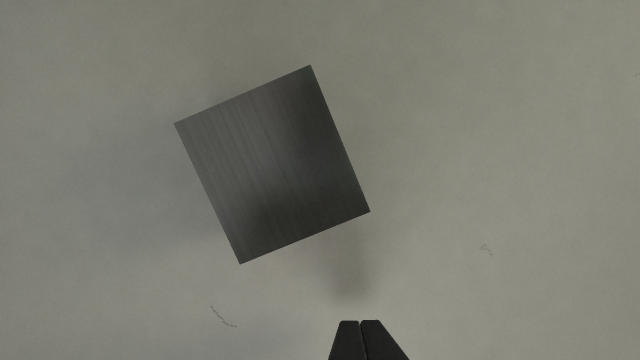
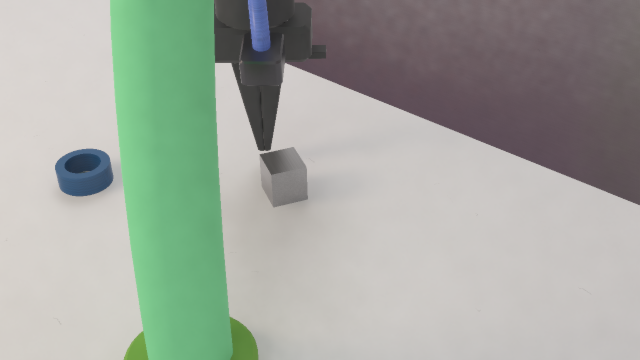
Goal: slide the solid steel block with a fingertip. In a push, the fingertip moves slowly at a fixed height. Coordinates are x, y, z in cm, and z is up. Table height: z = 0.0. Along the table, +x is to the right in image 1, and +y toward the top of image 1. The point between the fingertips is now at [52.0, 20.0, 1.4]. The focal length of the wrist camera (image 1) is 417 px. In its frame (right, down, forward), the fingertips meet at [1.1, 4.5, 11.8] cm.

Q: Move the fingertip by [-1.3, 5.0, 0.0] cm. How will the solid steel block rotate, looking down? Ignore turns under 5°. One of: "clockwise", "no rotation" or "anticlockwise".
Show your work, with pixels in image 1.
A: The push goes from [359, 337] to [312, 163].
In image 1, it goes mostly up.
The center of mass is at [280, 159].
The push's line passes right of the center of mass.
Pushing up, right of the center of mass, turns it counterclockwise.
Answer: anticlockwise

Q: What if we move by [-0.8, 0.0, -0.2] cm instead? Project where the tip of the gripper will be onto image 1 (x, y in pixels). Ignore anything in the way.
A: [332, 334]
